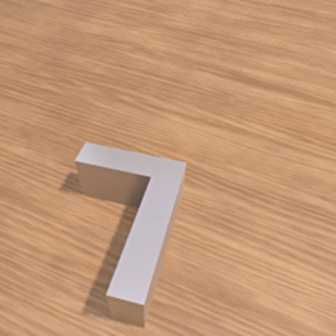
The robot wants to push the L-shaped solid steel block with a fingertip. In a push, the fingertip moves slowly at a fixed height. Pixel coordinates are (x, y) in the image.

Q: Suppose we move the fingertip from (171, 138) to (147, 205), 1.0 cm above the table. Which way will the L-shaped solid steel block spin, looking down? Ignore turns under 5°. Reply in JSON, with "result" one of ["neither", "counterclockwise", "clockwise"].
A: {"result": "neither"}
